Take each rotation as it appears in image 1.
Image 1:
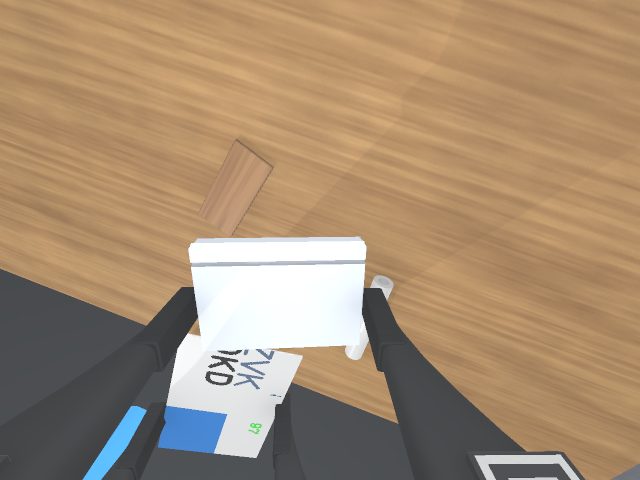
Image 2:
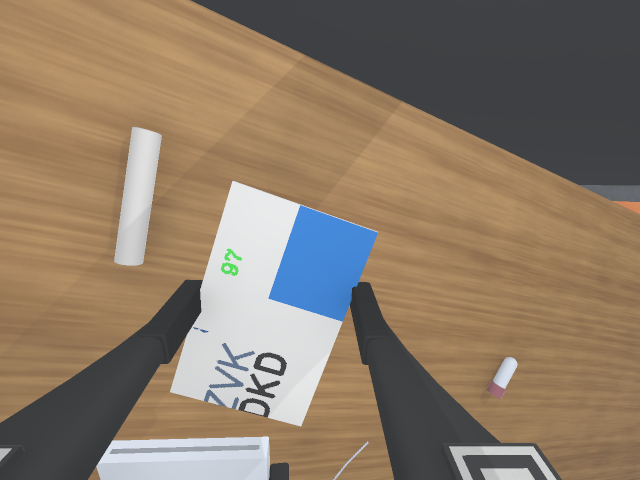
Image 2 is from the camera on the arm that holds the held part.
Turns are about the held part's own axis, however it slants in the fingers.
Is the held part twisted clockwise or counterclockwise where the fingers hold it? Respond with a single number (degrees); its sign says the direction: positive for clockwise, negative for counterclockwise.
1

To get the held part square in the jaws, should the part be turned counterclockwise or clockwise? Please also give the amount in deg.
counterclockwise, 1°
